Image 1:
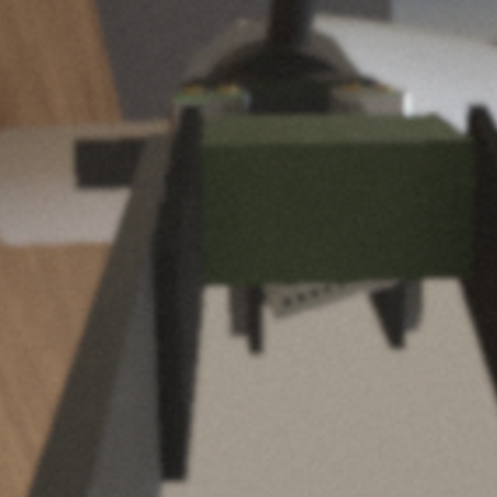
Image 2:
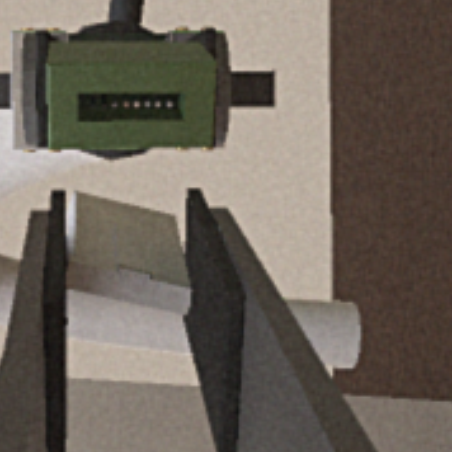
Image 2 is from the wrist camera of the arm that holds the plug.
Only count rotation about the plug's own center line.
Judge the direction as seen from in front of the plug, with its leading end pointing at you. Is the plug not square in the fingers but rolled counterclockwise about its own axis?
yes

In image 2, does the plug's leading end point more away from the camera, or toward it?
away
